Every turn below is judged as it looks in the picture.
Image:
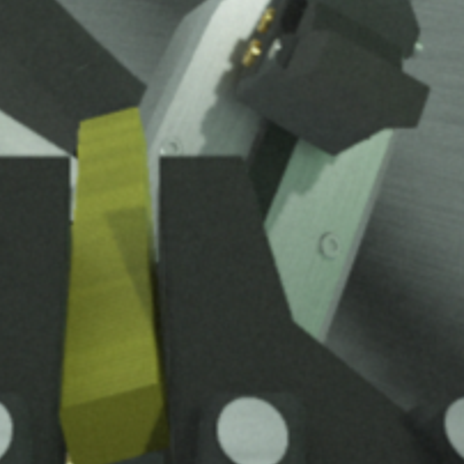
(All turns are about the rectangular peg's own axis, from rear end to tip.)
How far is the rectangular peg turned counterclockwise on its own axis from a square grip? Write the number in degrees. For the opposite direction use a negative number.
14.4
